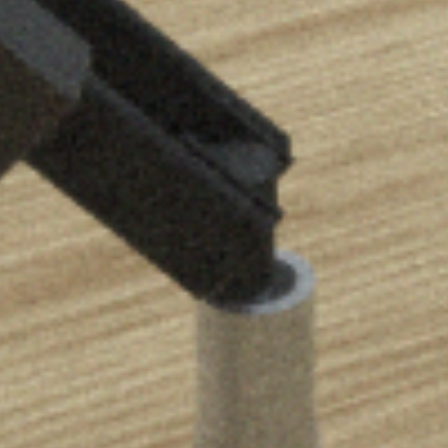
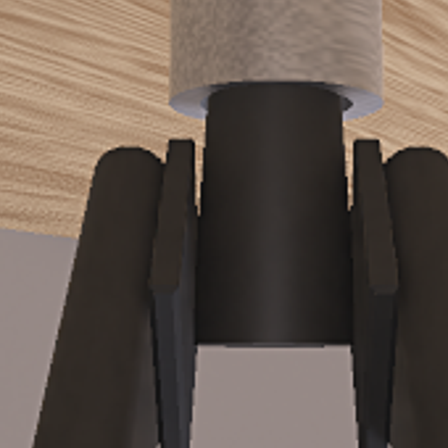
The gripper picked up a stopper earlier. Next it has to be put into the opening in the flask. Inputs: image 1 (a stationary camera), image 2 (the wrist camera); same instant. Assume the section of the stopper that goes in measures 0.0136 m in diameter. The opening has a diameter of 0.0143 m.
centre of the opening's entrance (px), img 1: (254, 280)
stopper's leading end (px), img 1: (235, 279)
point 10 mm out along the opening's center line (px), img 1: (254, 227)
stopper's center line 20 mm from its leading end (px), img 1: (234, 174)
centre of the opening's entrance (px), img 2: (276, 104)
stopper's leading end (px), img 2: (274, 99)
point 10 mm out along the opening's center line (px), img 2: (276, 211)
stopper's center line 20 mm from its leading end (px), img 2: (274, 321)
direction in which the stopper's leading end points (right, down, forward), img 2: [0.00, -0.98, 0.17]
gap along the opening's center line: 0.2 mm
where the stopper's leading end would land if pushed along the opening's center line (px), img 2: (274, 97)
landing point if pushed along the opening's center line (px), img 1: (235, 280)
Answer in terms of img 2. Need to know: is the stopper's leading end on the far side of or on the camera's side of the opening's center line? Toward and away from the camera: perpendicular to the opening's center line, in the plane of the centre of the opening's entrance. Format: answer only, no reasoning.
camera's side
